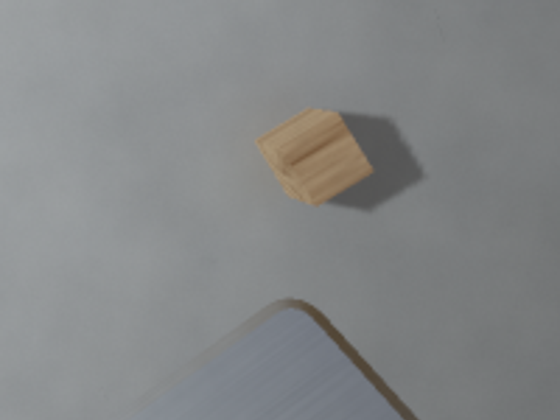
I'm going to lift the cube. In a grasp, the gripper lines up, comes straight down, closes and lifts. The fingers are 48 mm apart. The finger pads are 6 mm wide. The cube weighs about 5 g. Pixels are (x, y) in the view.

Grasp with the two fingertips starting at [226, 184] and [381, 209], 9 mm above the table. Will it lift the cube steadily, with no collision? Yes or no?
No
